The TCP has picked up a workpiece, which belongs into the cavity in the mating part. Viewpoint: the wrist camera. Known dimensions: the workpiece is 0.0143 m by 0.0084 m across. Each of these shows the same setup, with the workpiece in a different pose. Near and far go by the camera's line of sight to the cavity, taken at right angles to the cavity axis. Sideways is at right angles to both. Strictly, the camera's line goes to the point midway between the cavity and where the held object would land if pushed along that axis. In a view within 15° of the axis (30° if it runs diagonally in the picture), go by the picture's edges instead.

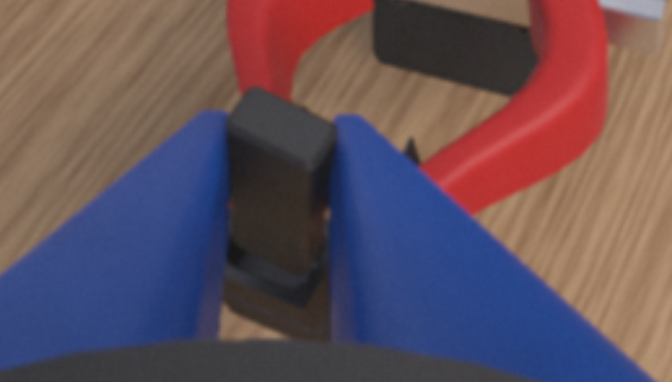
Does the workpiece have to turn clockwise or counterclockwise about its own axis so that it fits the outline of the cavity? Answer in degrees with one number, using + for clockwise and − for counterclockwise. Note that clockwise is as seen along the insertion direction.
0
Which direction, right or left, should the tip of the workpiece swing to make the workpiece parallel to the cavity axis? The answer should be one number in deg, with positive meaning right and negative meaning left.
11
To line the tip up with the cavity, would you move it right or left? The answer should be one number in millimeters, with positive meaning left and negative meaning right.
1.1
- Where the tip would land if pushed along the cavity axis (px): (283, 254)

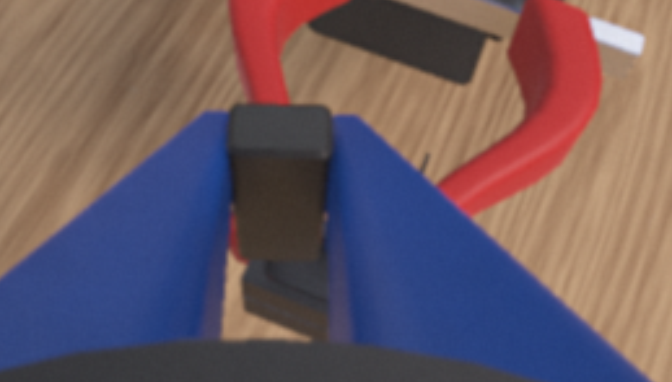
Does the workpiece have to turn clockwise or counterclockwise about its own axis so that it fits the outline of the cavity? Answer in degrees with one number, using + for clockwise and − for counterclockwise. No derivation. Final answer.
22
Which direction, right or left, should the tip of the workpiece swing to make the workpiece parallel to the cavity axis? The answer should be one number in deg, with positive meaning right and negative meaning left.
0
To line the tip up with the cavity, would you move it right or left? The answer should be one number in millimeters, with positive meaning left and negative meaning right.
-6.8
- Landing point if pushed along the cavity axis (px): (279, 266)

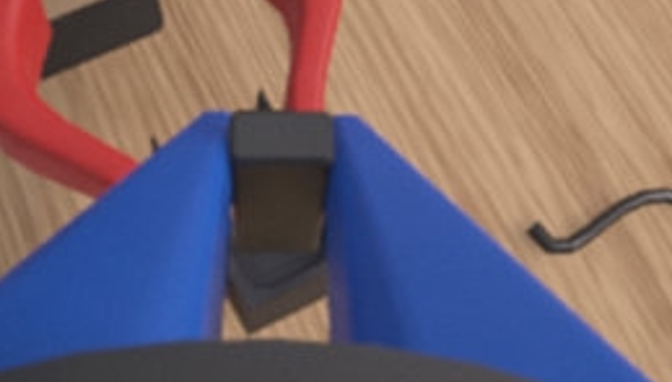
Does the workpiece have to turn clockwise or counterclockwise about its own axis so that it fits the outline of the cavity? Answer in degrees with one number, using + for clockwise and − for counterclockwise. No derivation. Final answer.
-28
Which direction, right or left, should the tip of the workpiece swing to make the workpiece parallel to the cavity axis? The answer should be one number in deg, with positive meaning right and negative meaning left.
-2
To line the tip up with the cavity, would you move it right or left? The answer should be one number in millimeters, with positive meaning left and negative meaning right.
-1.4
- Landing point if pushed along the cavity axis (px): (275, 247)

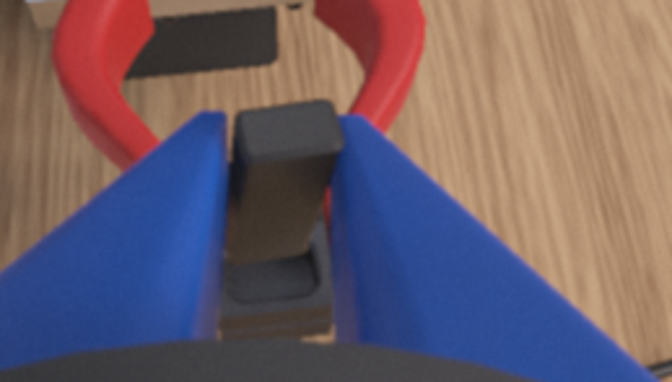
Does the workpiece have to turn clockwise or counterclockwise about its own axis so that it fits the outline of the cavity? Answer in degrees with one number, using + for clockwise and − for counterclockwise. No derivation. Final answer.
5
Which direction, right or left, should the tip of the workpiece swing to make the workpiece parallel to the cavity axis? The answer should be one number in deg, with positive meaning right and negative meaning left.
5
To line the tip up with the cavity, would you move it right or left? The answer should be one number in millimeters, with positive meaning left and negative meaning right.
-1.3
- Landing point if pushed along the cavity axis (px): (264, 278)

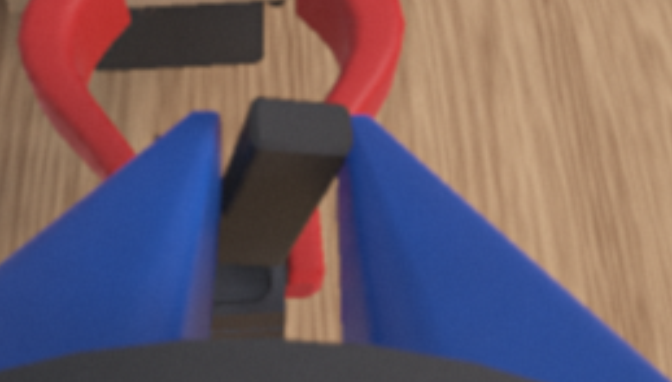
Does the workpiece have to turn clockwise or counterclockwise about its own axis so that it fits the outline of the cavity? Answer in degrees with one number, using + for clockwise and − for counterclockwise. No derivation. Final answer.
-2
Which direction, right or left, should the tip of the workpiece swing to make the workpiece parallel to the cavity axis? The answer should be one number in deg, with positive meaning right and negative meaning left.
12
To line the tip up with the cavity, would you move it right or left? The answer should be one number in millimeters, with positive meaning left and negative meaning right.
4.5
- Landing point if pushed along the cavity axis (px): (245, 273)

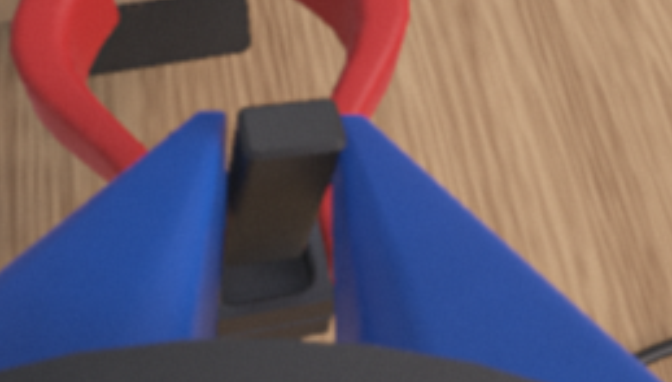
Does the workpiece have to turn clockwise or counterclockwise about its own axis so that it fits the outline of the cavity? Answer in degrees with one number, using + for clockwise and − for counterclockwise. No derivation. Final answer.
0
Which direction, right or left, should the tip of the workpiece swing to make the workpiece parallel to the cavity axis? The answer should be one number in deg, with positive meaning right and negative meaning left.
6
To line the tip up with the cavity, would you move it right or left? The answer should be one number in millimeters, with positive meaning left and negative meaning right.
-0.2
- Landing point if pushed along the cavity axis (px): (260, 254)
